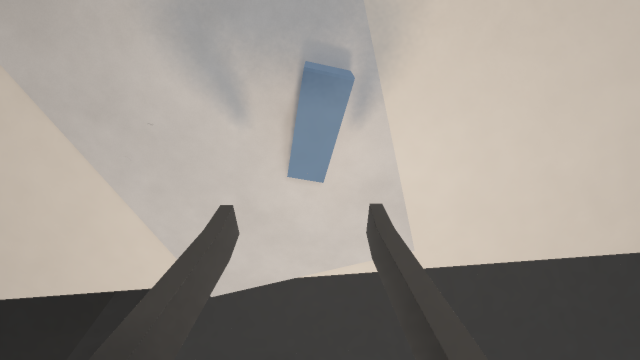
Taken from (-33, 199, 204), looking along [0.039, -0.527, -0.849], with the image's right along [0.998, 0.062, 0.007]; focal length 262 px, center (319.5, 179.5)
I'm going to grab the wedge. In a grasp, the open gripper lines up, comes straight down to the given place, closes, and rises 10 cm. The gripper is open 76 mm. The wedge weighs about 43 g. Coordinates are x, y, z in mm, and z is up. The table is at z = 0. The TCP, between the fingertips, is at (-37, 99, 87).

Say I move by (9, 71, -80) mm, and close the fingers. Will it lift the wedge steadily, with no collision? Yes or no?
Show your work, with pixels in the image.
Open fingertips: (269, 66) and (378, 65)
Their height above the table: 8 mm
Way in: clear.
The fingers overlap it by 19 mm from their tips.
Width at the pads: 34 mm
Once gripped, the pads press on it about 5° from head-on.
Weight: about 43 g
Center of mass: (318, 117), 33 mm horizontally from the middle of where it's gripped
The pads can hold that.
Answer: Yes
